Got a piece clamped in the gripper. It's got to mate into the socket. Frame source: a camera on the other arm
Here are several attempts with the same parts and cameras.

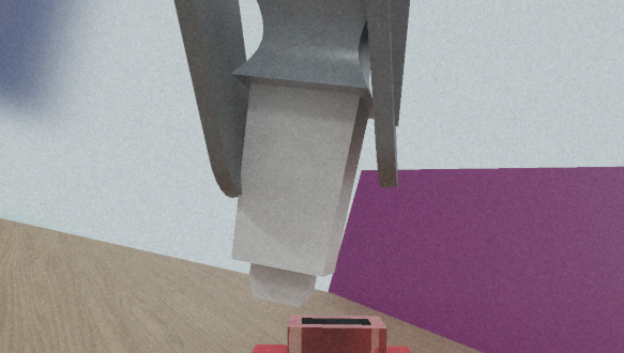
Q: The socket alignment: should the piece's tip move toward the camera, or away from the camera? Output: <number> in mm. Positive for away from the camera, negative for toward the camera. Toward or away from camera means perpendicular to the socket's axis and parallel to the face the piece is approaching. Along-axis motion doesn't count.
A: 3.1
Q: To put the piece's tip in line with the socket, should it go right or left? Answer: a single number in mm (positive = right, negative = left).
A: 8.9
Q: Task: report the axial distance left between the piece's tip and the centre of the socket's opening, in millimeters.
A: 3.7 mm

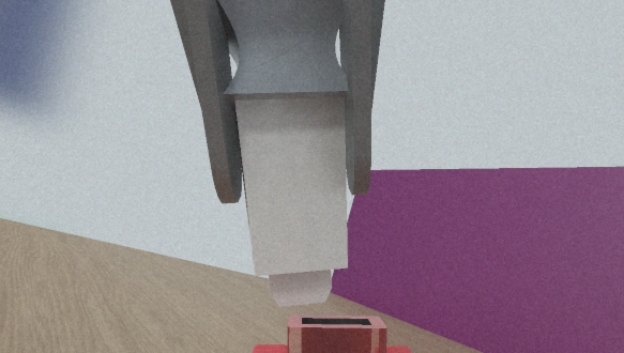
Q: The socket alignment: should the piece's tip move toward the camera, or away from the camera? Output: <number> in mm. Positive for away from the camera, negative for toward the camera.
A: 0.4
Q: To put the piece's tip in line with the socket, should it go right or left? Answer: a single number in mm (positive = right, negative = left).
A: 5.5
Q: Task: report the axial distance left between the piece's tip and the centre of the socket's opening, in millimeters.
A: 2.9 mm

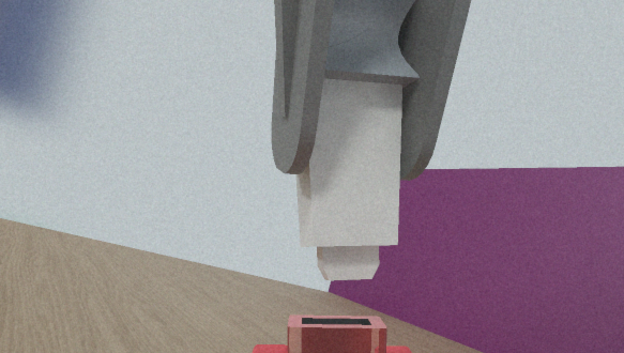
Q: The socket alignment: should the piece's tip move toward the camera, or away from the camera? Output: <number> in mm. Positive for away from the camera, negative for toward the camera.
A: -2.2
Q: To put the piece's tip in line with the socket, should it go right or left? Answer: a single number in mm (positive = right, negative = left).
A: -1.8
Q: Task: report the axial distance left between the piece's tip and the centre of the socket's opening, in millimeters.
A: 6.5 mm

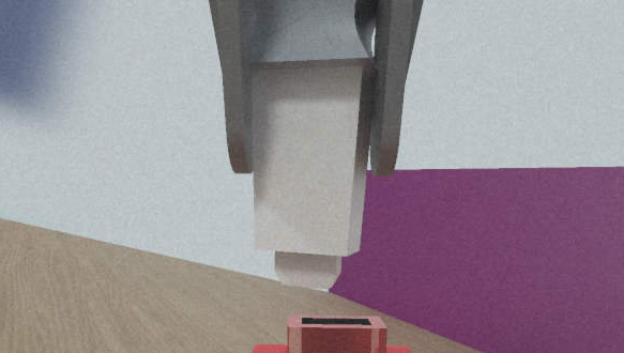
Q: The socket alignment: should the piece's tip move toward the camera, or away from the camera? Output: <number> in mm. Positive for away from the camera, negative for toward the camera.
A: 3.3
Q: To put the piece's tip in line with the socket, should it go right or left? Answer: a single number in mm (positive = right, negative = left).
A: 4.6
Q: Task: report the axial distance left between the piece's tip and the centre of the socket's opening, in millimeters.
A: 6.1 mm

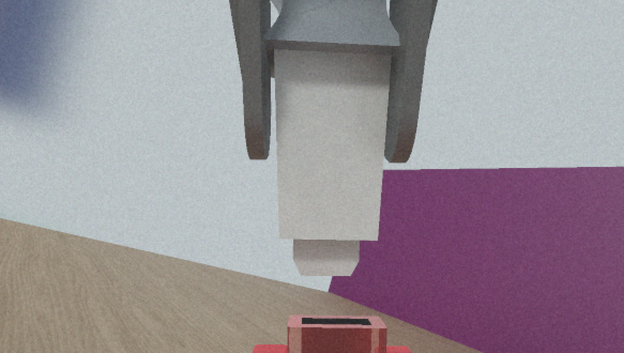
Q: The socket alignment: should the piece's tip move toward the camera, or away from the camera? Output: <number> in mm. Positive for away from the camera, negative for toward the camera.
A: 4.5
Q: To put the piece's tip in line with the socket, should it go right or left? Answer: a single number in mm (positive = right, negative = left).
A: 1.8
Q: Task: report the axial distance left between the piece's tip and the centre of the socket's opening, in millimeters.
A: 7.9 mm

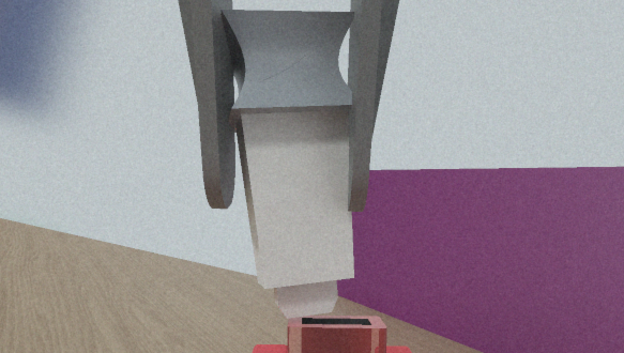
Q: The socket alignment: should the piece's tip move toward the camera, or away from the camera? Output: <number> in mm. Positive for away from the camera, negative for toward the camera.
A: 0.1
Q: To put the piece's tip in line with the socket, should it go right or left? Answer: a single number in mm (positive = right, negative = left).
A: 4.5
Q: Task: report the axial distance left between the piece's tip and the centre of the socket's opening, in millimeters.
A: 1.1 mm

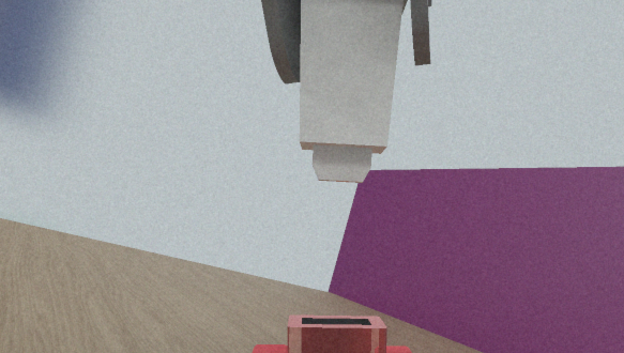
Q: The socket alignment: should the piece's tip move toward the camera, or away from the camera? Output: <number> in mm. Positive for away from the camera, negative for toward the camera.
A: -5.0
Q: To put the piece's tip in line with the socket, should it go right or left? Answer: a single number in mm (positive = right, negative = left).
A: -0.2
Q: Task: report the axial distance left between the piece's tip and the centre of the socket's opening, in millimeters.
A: 22.4 mm

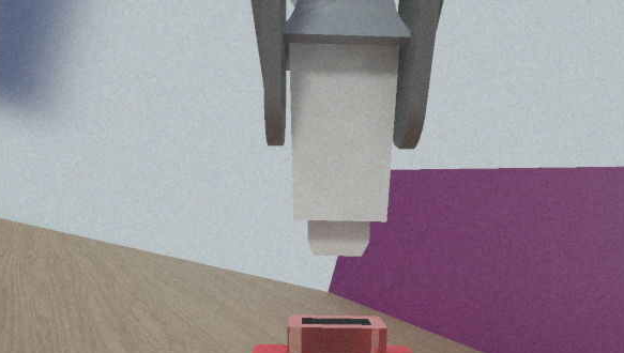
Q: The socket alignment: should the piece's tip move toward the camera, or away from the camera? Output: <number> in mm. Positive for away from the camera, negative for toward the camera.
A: 0.0
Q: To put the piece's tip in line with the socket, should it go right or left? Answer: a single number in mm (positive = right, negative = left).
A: 0.0
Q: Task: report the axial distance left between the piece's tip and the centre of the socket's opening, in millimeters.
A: 10.6 mm
